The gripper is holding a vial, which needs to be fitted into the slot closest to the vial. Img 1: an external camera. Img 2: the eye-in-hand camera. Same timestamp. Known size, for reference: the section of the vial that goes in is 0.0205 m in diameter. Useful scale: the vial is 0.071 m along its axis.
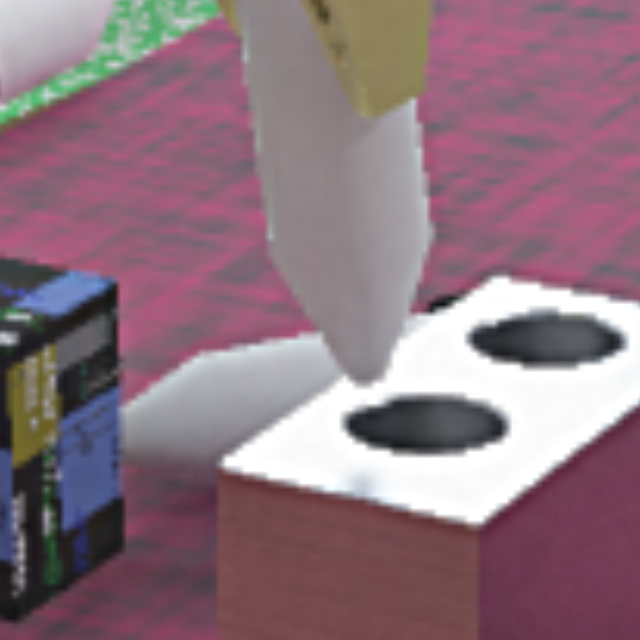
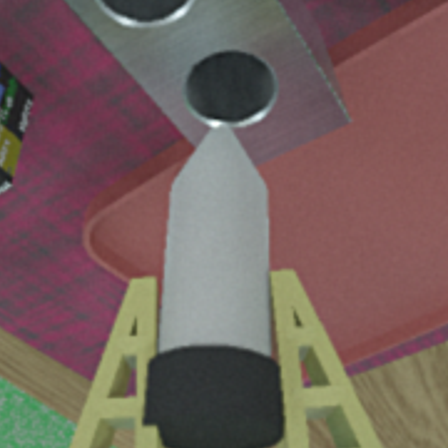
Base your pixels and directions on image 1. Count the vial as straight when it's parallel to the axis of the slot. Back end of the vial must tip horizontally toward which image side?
Right
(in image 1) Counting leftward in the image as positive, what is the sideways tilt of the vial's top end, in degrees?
7.1°
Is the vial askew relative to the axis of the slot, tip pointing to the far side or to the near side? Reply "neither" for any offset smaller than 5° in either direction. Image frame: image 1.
neither
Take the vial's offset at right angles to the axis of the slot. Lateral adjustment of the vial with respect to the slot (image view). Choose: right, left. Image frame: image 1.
Right
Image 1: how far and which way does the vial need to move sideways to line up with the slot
7.5 mm right
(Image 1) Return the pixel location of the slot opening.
(426, 423)
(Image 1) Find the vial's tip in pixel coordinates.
(368, 379)
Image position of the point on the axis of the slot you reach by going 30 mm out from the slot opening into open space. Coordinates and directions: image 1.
(428, 205)
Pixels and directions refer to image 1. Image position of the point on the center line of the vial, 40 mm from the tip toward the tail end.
(329, 84)
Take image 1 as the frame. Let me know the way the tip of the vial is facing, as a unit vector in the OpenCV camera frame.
[0.13, 0.91, 0.40]
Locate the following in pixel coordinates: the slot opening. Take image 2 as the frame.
(230, 90)
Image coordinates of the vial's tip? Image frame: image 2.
(220, 132)
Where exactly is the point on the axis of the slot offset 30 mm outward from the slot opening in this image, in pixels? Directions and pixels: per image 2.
(241, 179)
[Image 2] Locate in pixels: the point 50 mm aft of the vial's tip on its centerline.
(215, 327)
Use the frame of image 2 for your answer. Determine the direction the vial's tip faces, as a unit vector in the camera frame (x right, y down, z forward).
[0.05, -0.82, 0.57]
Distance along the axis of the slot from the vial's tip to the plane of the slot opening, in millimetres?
6.7 mm
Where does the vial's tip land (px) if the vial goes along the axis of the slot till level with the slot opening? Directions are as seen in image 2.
(219, 114)
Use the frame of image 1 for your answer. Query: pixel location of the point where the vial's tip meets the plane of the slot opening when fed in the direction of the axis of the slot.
(368, 427)
